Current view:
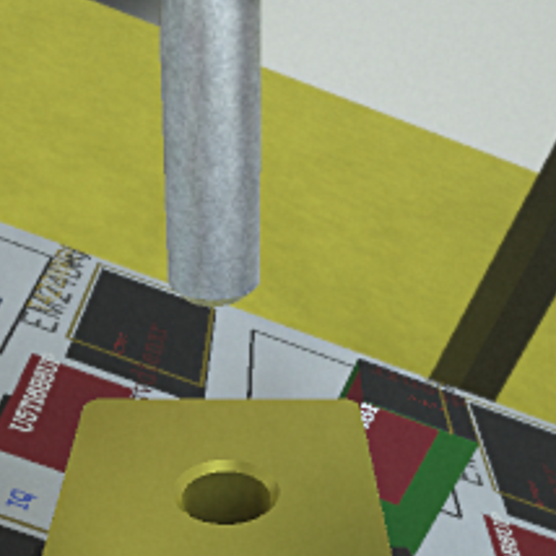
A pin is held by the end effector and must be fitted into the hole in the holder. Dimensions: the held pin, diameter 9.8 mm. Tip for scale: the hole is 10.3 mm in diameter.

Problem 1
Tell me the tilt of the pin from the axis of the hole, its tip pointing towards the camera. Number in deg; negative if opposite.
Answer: 0
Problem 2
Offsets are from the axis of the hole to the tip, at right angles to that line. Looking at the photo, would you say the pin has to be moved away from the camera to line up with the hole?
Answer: No
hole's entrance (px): (225, 490)
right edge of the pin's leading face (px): (245, 292)
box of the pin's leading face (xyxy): [182, 280, 245, 306]
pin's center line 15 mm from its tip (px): (212, 158)
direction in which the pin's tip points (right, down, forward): [0.02, 0.92, 0.39]
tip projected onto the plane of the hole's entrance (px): (217, 478)
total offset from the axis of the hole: 2 mm
